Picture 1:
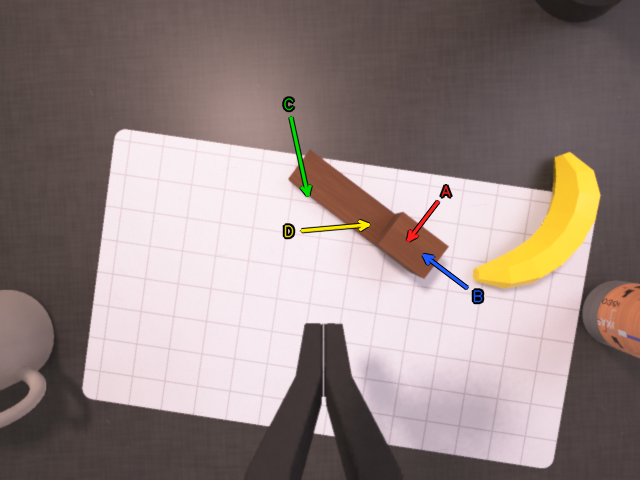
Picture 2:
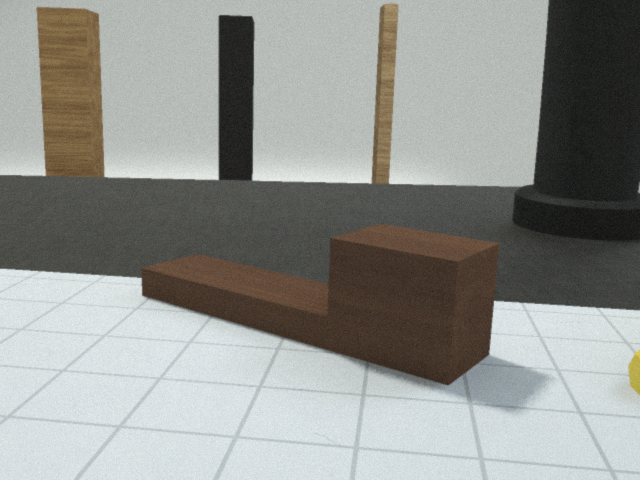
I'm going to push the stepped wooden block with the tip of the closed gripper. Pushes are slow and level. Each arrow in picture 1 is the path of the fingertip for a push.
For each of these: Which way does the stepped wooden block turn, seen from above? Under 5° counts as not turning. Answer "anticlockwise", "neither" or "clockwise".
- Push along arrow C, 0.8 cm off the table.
anticlockwise
